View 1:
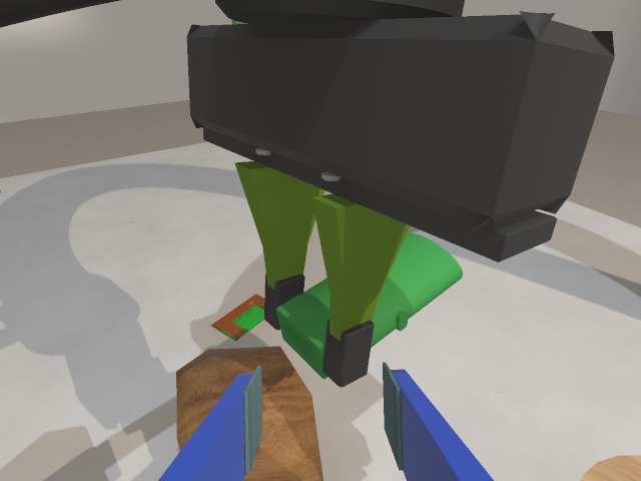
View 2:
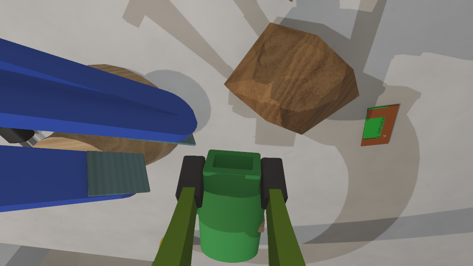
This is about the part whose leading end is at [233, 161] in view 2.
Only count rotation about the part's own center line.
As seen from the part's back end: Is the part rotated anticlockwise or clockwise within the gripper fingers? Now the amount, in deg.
Anticlockwise, 4°
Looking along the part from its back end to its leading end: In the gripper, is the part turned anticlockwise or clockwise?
Anticlockwise
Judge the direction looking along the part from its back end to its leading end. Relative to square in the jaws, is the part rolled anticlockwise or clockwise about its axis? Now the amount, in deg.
Anticlockwise, 4°
